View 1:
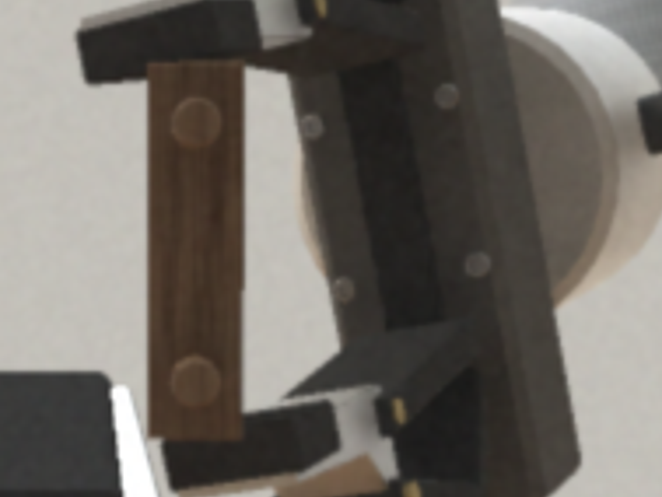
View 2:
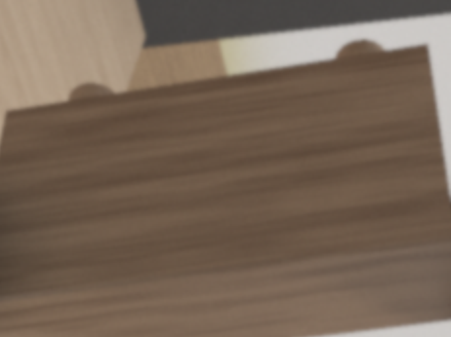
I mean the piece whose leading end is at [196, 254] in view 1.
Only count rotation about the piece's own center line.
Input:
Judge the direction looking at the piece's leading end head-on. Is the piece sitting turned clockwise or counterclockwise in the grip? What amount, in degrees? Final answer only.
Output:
12° clockwise
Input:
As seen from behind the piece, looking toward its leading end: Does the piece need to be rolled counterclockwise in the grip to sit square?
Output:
no
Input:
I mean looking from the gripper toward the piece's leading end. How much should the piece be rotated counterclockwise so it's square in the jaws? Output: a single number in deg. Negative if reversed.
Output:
-12
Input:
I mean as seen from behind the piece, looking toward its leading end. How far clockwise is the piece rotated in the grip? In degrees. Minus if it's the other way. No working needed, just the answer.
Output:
-12
